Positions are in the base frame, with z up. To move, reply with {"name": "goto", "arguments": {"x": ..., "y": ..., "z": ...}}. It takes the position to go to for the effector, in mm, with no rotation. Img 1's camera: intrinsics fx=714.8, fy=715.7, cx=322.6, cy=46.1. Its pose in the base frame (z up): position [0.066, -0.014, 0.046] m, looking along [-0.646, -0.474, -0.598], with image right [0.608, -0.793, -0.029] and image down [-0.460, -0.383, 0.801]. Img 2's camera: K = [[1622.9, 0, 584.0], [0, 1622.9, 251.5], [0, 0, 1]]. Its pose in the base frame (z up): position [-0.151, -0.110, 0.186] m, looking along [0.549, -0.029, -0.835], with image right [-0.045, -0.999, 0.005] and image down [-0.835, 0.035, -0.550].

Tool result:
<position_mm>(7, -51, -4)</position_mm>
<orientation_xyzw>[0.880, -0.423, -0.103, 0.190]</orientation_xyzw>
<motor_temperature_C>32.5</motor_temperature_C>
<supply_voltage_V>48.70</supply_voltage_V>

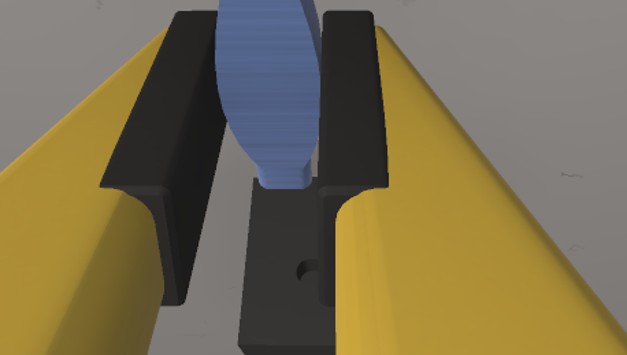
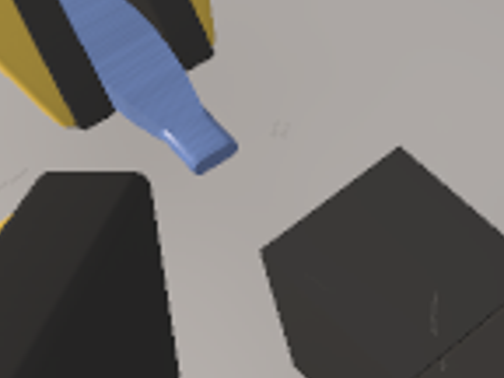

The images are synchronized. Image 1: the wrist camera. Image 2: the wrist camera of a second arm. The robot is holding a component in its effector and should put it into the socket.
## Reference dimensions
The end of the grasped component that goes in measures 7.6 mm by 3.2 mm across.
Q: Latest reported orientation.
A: [0.880, -0.423, -0.103, 0.190]
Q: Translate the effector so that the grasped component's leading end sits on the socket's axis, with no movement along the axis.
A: {"name": "goto", "arguments": {"x": 9, "y": -53, "z": 0}}
